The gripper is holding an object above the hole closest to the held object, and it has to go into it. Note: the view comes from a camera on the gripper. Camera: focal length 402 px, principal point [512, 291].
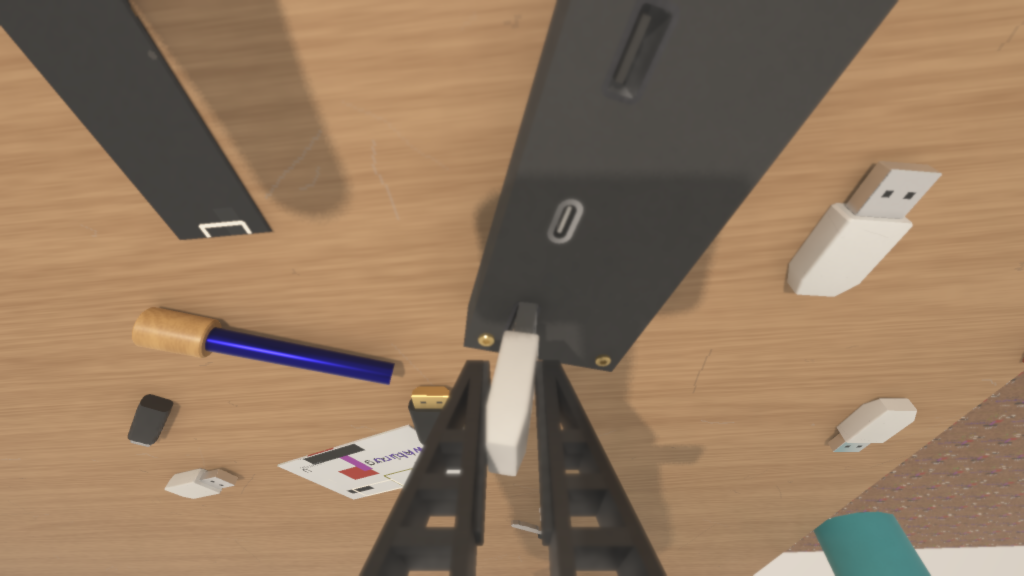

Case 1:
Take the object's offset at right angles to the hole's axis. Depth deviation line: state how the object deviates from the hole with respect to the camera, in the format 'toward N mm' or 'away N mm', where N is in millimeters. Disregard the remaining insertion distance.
toward 3.2 mm
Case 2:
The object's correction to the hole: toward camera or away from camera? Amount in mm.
Away from camera, 3.2 mm.
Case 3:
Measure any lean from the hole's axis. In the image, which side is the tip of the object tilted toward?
Right
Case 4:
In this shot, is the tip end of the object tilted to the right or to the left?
It's tilted to the right.
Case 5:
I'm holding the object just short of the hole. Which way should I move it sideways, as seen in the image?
Left.
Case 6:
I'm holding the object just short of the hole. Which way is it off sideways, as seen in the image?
Right.
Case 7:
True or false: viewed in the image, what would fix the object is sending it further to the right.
False
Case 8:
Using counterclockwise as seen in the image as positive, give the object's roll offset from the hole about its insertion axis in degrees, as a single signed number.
16
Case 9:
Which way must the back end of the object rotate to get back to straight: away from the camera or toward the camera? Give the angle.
Away from the camera, 3°
